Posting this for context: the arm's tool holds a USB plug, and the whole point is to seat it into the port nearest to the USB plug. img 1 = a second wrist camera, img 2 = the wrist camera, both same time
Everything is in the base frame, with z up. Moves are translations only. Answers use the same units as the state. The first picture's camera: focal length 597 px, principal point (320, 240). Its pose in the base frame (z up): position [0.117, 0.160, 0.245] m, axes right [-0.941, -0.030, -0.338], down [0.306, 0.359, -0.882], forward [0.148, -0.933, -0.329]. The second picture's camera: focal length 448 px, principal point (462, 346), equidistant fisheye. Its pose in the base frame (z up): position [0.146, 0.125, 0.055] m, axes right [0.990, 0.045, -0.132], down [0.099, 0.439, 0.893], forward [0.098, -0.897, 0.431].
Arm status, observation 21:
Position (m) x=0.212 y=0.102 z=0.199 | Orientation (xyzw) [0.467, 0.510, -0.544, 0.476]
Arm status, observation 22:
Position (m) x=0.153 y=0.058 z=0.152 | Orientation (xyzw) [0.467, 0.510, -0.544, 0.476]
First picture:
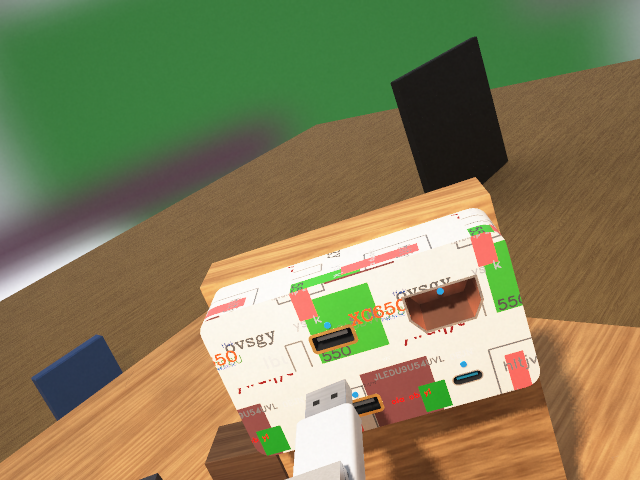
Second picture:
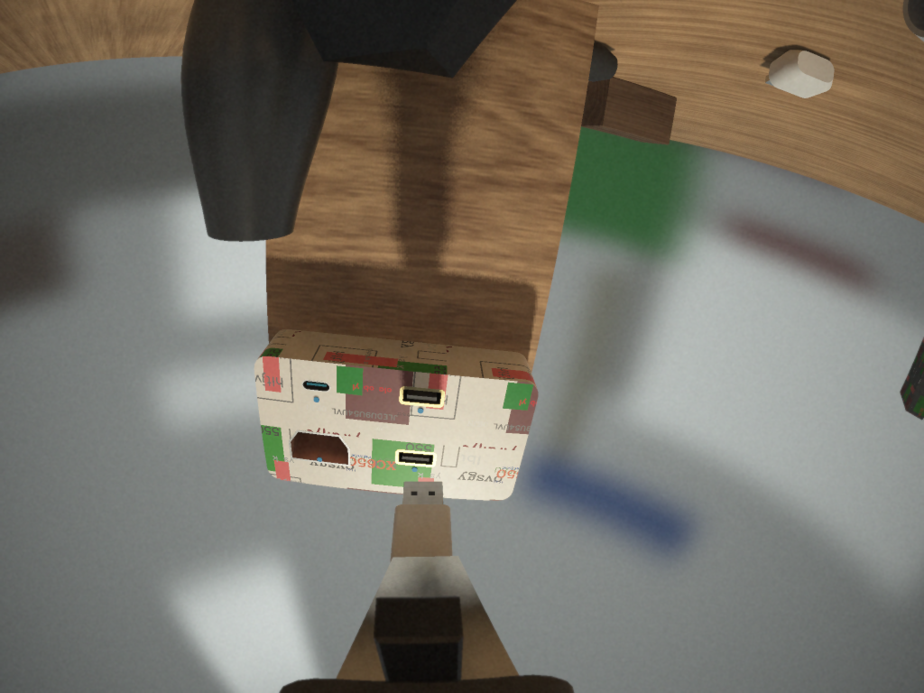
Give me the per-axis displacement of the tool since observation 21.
x=-0.059 y=-0.044 z=-0.047
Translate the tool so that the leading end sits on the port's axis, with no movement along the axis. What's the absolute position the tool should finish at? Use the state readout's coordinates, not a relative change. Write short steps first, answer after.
Now at x=0.153 y=0.058 z=0.152
Move by x=-0.003 y=0.000 z=0.005
x: 0.153 - 0.003 = 0.150
y: 0.058 + 0.000 = 0.058
z: 0.152 + 0.005 = 0.157
So: x=0.150 y=0.058 z=0.157
